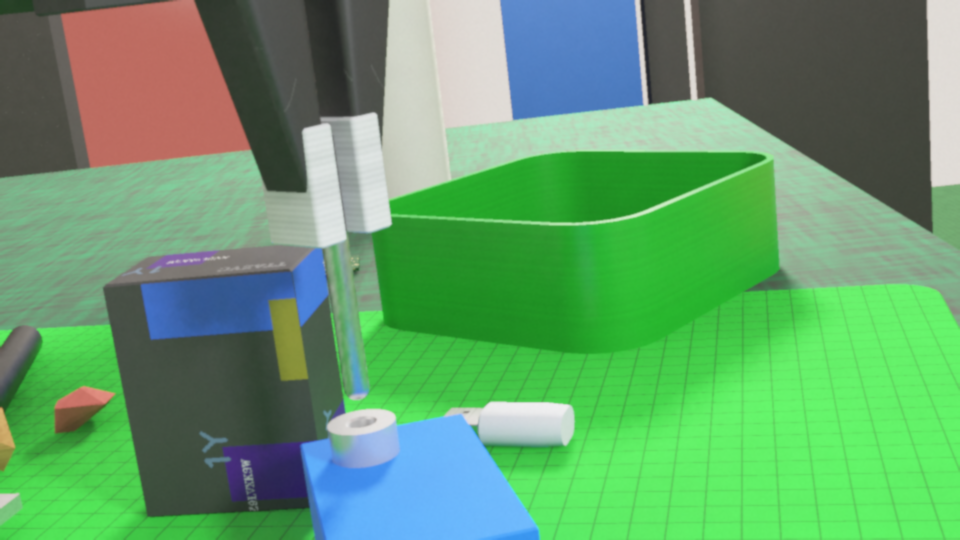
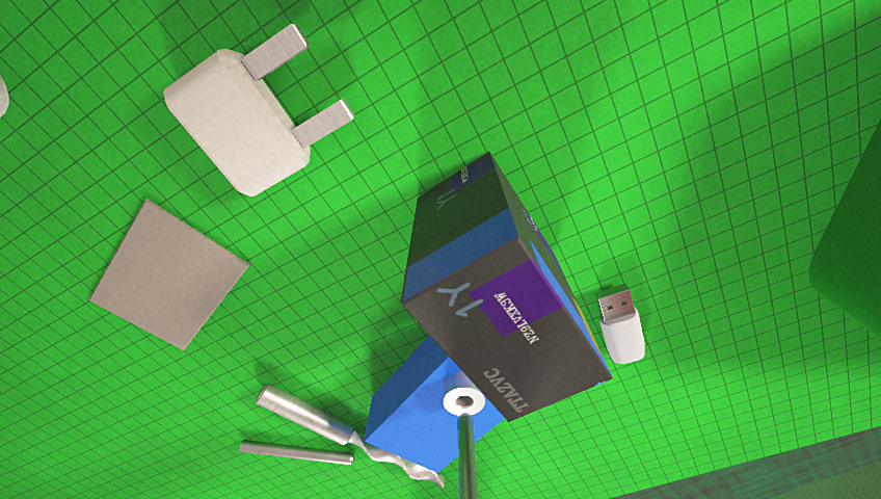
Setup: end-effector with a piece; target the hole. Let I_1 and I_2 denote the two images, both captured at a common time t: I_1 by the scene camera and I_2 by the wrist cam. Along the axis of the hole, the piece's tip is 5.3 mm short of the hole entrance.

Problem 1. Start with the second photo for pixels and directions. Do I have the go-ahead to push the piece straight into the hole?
Yes. It's lined up and straight, so slide it straight in.
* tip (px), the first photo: x=358, y=399
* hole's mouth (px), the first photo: x=361, y=421
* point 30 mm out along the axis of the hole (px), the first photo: x=342, y=290
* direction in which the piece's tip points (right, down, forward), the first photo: [0.11, 0.96, 0.24]
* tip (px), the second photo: x=465, y=414
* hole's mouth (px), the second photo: x=464, y=402
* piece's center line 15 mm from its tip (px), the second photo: x=467, y=454
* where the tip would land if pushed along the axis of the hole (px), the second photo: x=464, y=402
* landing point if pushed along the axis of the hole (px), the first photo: x=361, y=421
